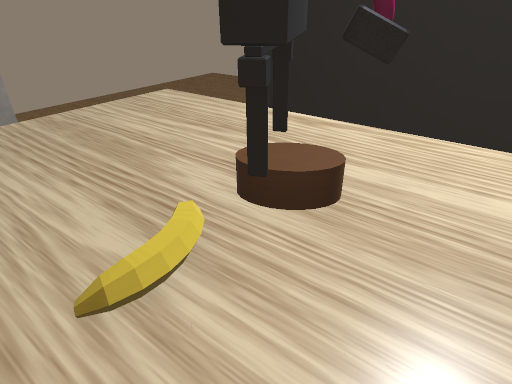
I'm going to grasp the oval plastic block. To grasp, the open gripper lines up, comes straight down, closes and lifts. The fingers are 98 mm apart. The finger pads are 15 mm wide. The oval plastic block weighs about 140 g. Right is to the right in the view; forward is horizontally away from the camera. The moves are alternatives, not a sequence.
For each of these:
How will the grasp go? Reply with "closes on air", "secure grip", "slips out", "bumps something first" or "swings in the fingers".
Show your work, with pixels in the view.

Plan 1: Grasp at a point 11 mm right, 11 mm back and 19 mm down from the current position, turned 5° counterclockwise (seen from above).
Open fingertips: (279, 204) and (285, 154)
Their height above the table: 16 mm
Way in: clear.
The fingers overlap it by 19 mm from their tips.
Width at the pads: 60 mm
Once gripped, the pads press on it head-on.
Weight: about 140 g
Center of mass: (288, 174), 5 mm horizontally from the middle of where it's gripped
The pads can hold that.
Answer: secure grip

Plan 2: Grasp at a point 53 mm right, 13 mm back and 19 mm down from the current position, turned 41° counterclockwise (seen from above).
Open fingertips: (299, 156) and (373, 201)
Their height above the table: 16 mm
Way in: clear.
The fingers overlap it by 19 mm from their tips.
They meet a corner or a slope.
That's too steep for friction to hold.
Answer: slips out

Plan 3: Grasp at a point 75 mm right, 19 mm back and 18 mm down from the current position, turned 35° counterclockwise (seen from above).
Open fingertips: (328, 156) and (402, 205)
Their height above the table: 18 mm
Way in: clear.
Between the pads: nothing. They close 2 mm to the side of it.
Answer: closes on air
